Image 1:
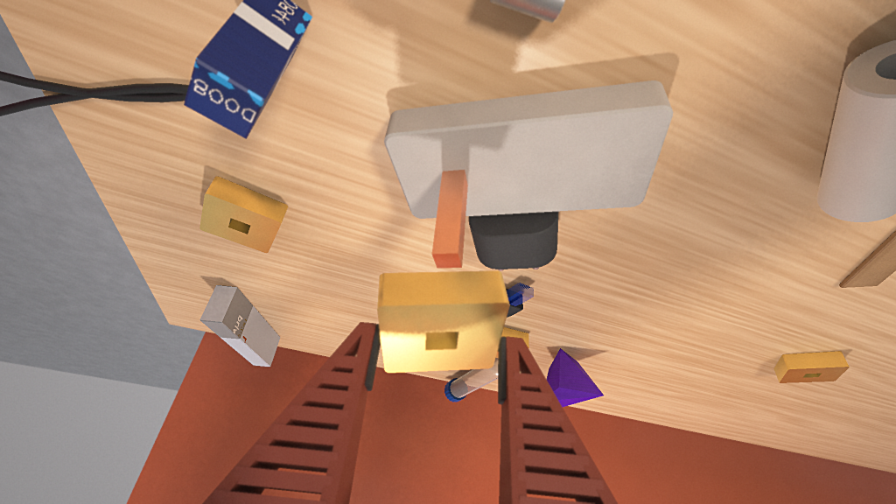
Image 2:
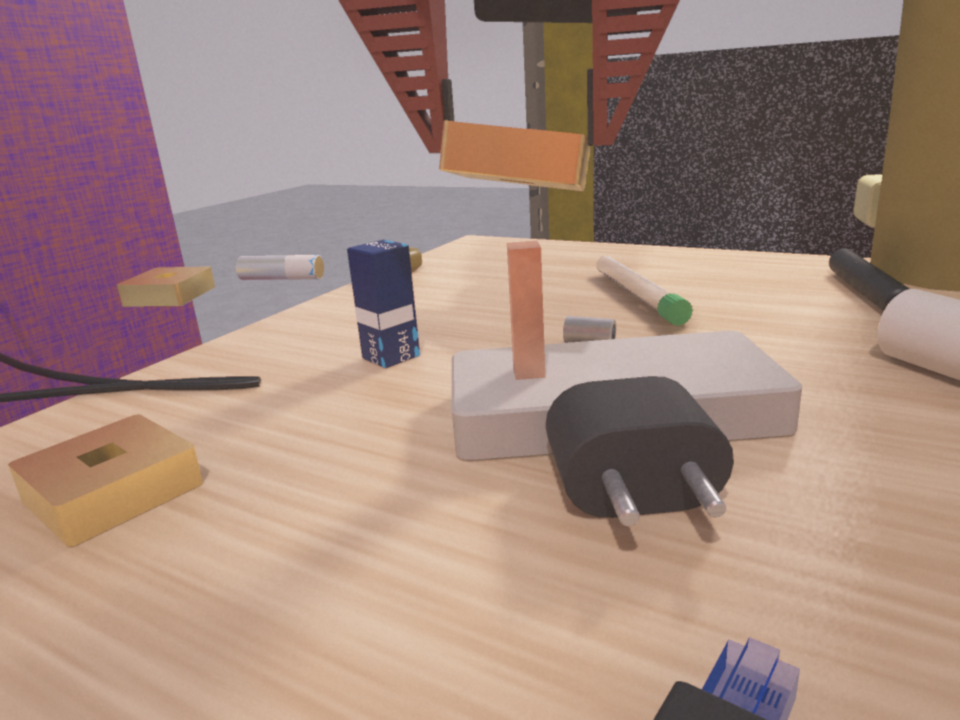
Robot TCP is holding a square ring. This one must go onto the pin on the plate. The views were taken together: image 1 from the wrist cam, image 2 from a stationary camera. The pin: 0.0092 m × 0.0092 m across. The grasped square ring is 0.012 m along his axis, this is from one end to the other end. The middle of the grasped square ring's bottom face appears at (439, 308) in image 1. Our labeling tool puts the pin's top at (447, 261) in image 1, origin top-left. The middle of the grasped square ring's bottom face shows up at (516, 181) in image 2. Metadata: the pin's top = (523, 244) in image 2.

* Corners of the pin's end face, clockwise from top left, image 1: (431, 254), (458, 253), (462, 267), (437, 268)
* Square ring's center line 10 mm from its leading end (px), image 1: (441, 334)
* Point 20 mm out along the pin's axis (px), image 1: (442, 312)
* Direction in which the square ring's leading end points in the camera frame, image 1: [-0.07, -0.71, 0.70]
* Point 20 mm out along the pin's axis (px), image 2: (520, 174)
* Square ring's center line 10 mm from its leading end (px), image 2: (521, 144)
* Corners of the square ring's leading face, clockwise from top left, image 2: (437, 169), (578, 185), (584, 191), (466, 177)
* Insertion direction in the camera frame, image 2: [0.07, 0.93, 0.37]
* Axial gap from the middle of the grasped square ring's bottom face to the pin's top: 0.0183 m
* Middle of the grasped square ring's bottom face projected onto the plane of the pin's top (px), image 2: (519, 245)
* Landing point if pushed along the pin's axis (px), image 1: (444, 262)
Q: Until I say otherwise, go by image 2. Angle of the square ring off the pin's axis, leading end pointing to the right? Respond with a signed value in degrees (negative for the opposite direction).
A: -10
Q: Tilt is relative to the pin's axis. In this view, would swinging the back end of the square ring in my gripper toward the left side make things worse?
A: No
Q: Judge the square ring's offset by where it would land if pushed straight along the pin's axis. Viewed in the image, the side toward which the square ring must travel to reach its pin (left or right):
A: Right
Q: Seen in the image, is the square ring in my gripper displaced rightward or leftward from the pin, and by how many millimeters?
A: Leftward, 1.2 mm
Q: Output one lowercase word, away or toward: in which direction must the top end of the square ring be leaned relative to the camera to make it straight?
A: toward
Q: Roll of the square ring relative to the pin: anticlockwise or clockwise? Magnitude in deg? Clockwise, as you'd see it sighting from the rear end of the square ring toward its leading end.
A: Clockwise, 13°
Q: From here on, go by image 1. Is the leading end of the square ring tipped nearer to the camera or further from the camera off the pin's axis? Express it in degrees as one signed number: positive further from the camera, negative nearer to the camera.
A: 11
